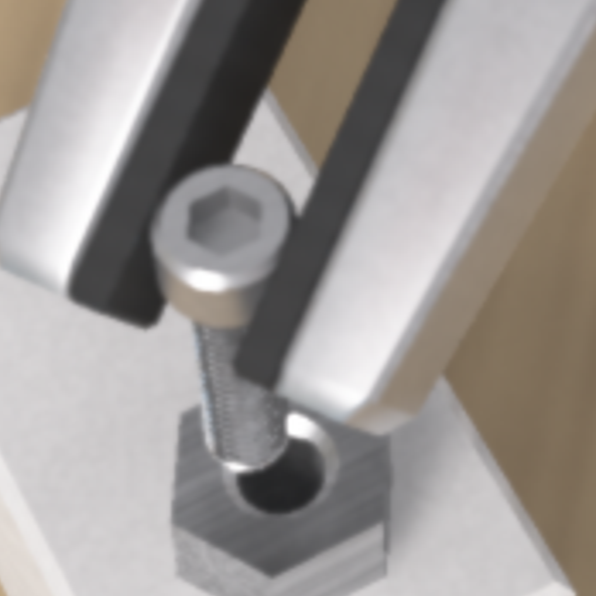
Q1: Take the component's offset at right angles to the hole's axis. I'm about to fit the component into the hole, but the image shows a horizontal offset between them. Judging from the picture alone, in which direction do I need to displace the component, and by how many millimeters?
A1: Right, 1.7 mm.
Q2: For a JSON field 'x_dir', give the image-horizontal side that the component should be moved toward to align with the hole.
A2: right
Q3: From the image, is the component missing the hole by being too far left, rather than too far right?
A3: Yes
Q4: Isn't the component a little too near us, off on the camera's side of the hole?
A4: Yes
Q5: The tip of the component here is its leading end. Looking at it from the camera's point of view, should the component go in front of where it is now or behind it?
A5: behind
